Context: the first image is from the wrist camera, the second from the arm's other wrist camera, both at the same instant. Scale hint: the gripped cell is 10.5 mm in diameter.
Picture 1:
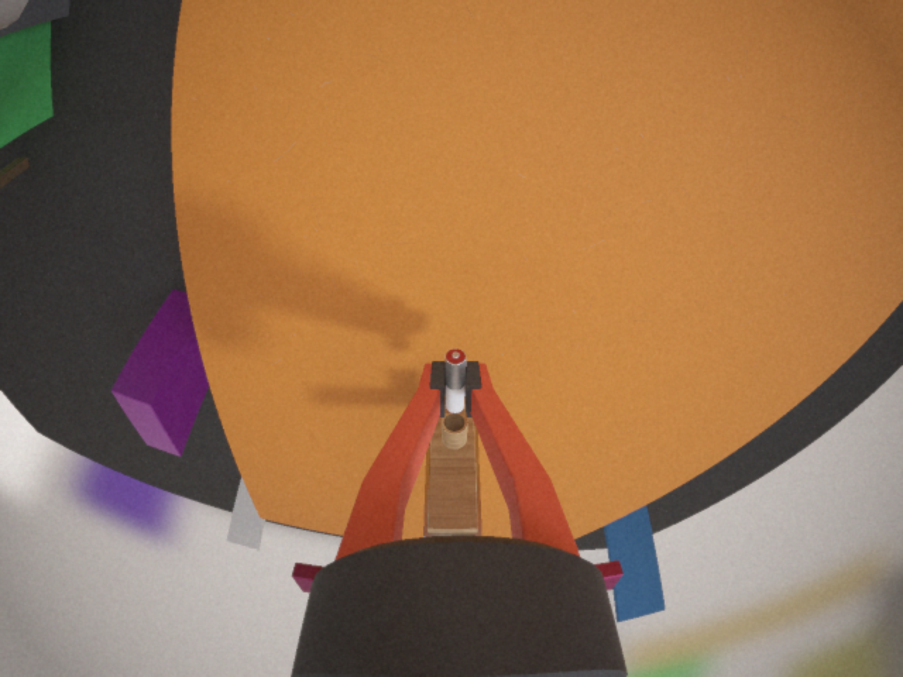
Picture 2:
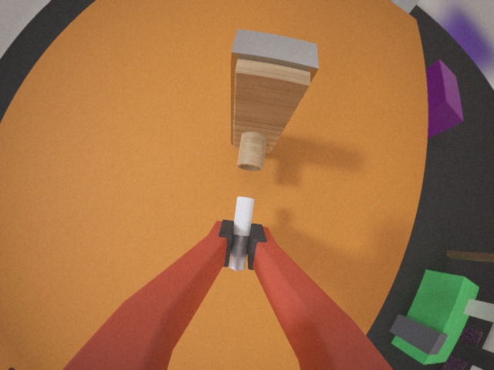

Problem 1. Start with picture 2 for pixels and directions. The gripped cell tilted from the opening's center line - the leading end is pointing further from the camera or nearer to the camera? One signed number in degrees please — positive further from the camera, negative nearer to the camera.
0

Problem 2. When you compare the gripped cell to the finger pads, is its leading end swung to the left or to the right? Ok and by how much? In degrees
0°

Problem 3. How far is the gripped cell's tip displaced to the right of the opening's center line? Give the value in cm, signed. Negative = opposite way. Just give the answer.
-0.02
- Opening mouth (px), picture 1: x=454, y=422
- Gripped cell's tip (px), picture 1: x=455, y=405
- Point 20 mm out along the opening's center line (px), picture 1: x=454, y=404
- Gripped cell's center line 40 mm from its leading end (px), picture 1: x=455, y=361
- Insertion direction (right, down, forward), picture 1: [0.00, 0.69, 0.73]
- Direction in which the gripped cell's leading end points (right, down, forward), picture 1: [0.00, 0.69, 0.73]
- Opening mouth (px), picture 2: x=250, y=167
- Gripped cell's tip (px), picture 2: x=245, y=197
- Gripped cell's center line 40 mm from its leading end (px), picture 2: x=237, y=262
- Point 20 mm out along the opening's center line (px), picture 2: x=245, y=199
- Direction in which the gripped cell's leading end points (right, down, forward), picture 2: [0.13, -0.98, 0.17]
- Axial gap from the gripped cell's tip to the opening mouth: 1.90 cm
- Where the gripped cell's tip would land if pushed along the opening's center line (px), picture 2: x=249, y=167
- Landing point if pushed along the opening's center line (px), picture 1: x=454, y=422
